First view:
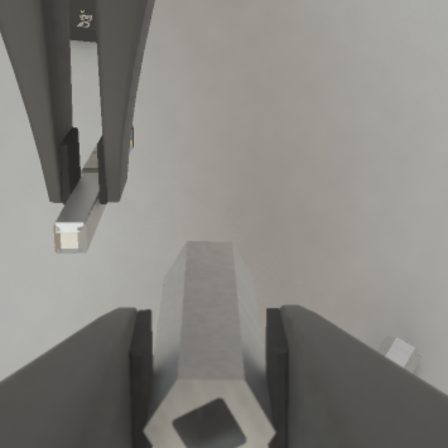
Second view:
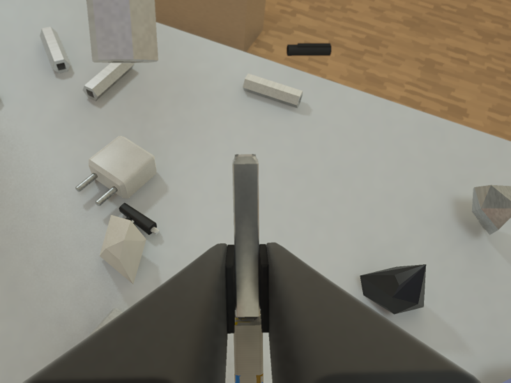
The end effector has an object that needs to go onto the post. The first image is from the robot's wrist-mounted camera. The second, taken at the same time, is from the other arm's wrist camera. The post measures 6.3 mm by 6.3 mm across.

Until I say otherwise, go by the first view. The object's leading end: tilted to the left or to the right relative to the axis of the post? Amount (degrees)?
0°
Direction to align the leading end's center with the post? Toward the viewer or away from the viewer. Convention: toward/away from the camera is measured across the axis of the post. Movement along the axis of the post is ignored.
Away
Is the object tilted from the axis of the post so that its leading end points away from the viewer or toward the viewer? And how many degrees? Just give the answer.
0°
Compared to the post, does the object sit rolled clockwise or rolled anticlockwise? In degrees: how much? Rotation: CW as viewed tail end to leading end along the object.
Anticlockwise, 28°
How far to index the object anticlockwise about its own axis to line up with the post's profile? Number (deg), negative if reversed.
-28
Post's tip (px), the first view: (69, 240)
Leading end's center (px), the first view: (208, 277)
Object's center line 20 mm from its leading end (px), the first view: (209, 325)
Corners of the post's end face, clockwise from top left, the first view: (55, 228), (81, 227), (83, 252), (56, 253)
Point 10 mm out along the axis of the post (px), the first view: (60, 257)
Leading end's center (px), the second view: (125, 62)
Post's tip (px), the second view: (245, 155)
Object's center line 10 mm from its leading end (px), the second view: (121, 15)
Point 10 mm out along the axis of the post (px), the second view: (244, 113)
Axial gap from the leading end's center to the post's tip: 22.2 mm
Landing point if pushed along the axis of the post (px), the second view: (133, 157)
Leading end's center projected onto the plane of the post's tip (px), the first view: (208, 237)
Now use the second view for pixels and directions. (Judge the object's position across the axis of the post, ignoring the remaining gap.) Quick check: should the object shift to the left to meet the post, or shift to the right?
It should shift to the right.
